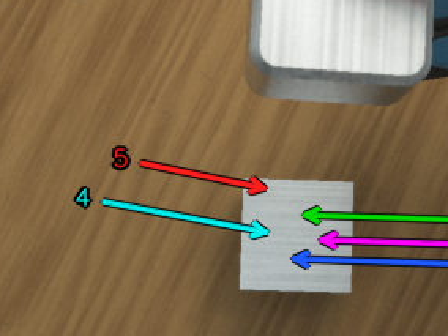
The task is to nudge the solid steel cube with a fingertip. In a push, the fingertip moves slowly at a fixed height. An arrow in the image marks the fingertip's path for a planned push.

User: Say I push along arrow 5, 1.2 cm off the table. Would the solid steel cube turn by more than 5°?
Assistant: Yes
